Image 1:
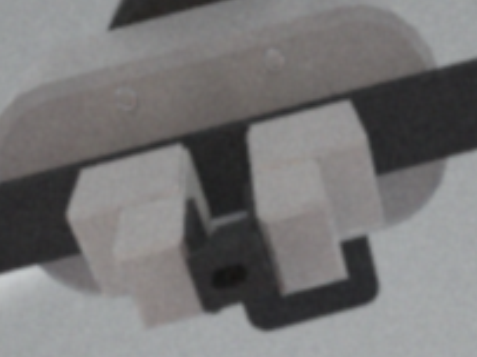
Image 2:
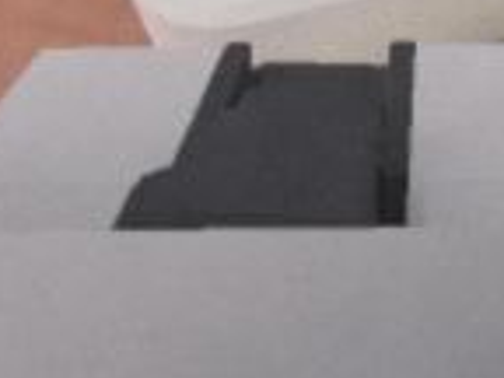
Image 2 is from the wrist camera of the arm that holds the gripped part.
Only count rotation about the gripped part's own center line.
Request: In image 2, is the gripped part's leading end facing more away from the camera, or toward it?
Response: Away
